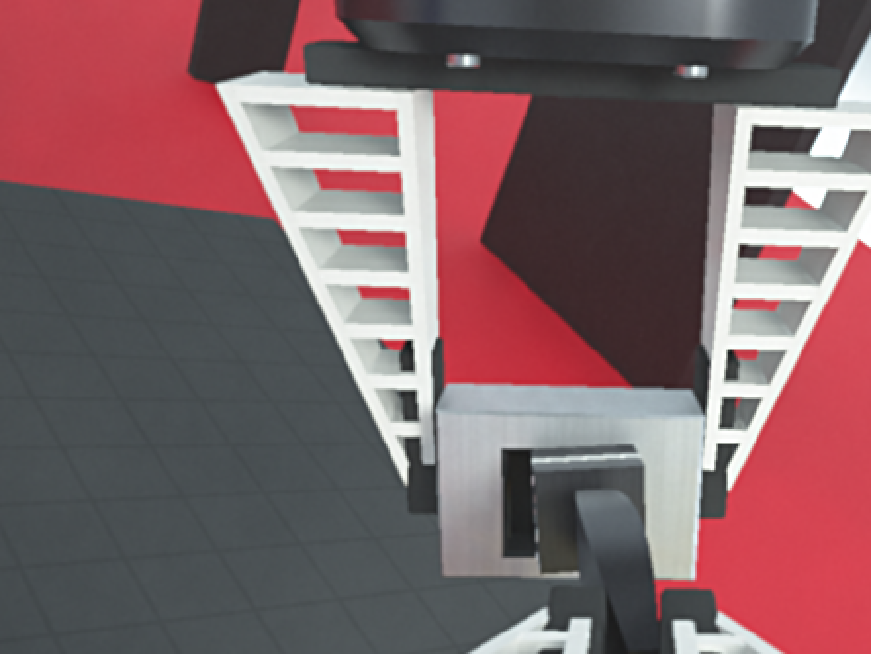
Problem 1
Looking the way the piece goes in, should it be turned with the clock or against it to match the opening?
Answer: With it
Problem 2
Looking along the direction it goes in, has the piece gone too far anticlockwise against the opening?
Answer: Yes
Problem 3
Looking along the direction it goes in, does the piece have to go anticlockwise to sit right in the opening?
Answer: No
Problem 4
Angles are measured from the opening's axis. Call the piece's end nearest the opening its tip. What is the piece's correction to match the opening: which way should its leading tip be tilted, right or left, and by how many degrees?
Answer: Right, 4.6 degrees
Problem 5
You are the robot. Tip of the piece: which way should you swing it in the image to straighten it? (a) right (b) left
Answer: a
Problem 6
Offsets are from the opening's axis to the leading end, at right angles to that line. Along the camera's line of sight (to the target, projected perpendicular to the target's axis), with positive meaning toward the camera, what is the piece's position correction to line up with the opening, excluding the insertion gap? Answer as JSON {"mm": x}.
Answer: {"mm": -2.5}
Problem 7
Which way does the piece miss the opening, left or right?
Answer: right
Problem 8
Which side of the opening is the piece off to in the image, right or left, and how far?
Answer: Right, 4.4 mm
